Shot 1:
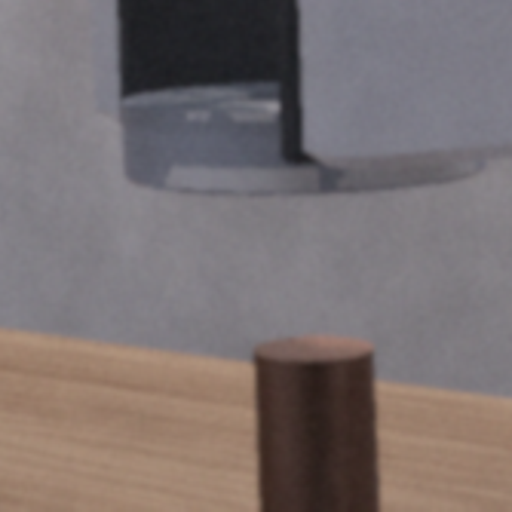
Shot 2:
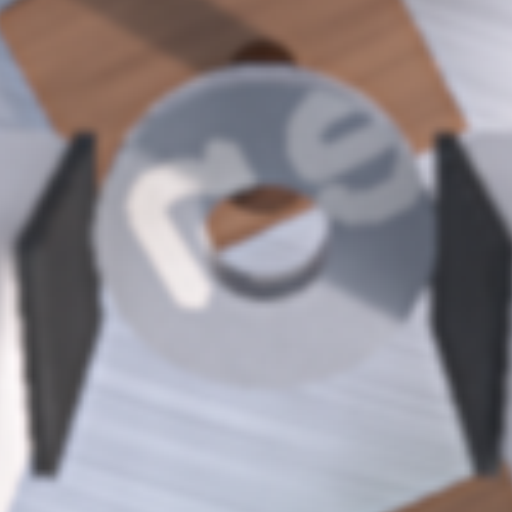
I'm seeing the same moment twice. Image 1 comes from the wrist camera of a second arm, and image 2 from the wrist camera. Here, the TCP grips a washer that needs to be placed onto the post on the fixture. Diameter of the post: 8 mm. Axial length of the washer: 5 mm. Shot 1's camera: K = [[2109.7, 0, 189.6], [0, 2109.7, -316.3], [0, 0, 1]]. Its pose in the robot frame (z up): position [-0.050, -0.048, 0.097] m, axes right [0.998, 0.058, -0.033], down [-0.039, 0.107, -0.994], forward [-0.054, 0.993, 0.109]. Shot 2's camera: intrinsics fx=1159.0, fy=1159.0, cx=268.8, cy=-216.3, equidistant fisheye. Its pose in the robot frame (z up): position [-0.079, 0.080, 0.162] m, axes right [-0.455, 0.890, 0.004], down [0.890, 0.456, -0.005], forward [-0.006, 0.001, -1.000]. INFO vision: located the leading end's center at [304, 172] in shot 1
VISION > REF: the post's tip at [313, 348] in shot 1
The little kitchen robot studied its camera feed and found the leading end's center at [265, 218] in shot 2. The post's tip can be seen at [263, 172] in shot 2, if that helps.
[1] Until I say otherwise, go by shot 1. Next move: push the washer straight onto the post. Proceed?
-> Yes. It's lined up and straight, so slide it straight on.
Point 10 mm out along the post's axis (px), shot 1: [307, 192]
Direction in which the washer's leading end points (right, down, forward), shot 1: [0.04, 0.99, -0.11]
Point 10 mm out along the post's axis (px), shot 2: [263, 213]
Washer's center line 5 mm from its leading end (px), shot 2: [265, 244]
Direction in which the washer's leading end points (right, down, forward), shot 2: [-0.01, 0.01, 1.00]
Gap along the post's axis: 11.4 mm
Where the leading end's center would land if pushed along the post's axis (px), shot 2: [265, 170]
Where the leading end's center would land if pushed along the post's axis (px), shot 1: [311, 348]
